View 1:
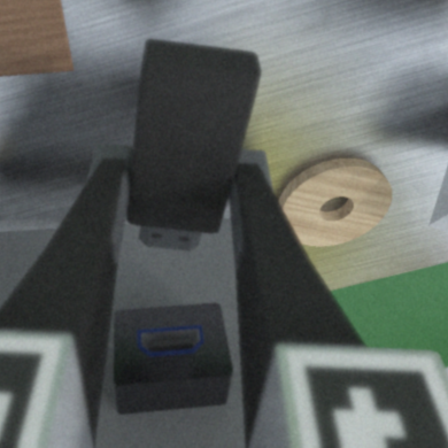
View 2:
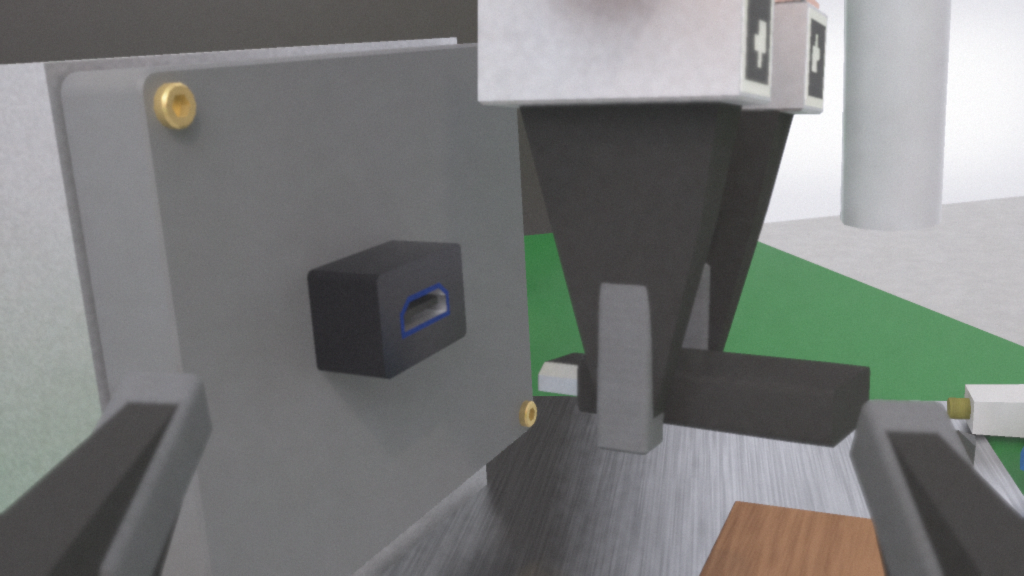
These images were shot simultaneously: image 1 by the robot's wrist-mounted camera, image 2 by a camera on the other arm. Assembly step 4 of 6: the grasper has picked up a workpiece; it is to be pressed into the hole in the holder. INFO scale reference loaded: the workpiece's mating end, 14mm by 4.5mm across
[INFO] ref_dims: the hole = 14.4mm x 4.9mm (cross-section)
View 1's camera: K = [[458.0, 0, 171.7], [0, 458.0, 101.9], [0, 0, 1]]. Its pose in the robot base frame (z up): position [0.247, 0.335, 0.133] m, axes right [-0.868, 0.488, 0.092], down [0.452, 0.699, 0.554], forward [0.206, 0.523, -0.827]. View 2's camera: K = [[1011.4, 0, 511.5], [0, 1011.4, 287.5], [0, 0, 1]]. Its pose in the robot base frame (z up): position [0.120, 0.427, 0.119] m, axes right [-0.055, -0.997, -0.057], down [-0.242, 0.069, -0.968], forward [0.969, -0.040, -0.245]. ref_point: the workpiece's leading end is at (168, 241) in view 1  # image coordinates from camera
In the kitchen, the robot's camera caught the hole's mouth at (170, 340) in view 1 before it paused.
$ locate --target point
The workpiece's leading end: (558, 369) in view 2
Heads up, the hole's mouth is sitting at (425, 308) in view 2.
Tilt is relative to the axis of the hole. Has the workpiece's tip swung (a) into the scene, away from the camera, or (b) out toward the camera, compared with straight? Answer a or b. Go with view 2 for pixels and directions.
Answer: a
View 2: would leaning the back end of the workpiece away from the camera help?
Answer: yes
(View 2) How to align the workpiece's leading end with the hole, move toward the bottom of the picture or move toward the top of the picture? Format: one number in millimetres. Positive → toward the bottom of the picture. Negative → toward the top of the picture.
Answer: -8.5
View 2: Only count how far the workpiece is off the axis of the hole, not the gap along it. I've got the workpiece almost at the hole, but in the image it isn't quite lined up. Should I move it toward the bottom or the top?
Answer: top
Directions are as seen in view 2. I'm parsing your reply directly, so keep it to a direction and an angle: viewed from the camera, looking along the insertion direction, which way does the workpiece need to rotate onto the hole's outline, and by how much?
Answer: counterclockwise 7°
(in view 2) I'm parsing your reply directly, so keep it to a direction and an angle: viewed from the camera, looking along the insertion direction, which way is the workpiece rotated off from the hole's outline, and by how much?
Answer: clockwise 7°
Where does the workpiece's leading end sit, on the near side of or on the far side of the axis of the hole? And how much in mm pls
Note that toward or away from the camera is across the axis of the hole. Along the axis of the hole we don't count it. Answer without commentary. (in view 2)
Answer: Far side, 3.1 mm
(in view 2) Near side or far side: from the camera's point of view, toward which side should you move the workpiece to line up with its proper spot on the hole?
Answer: Near side
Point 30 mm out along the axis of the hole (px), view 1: (173, 263)
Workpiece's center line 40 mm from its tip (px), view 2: (788, 397)
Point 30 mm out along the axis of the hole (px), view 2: (577, 320)
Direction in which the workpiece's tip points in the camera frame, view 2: [-0.84, -0.06, 0.55]
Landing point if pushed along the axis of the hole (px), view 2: (429, 355)
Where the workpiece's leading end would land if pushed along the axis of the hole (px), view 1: (167, 307)
